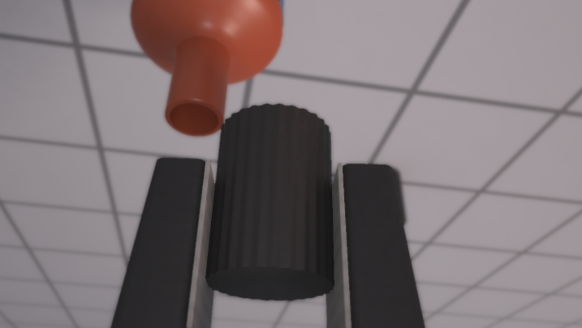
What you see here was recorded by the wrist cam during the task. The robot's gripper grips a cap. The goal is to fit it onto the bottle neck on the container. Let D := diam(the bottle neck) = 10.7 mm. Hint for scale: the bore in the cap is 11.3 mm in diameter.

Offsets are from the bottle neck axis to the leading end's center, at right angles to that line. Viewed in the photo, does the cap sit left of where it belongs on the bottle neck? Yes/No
No

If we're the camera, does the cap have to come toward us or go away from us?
away from us

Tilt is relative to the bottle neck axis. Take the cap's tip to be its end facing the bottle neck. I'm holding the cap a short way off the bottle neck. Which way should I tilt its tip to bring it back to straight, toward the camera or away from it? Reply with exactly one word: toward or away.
away

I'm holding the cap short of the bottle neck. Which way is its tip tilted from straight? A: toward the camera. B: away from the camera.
A
